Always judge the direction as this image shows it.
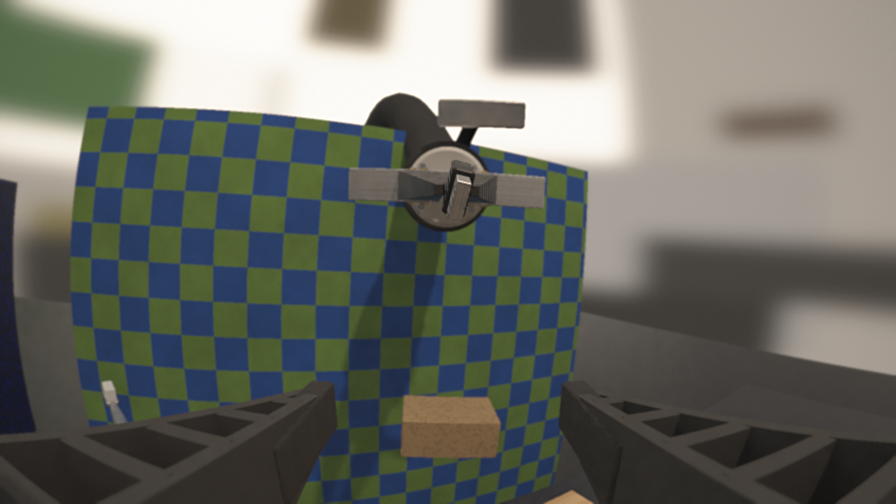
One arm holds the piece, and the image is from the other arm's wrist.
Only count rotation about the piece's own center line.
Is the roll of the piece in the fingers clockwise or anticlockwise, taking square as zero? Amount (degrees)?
Clockwise, 11 degrees

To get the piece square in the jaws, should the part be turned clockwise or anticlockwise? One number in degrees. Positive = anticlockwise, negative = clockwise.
11

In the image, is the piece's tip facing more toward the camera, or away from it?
Toward
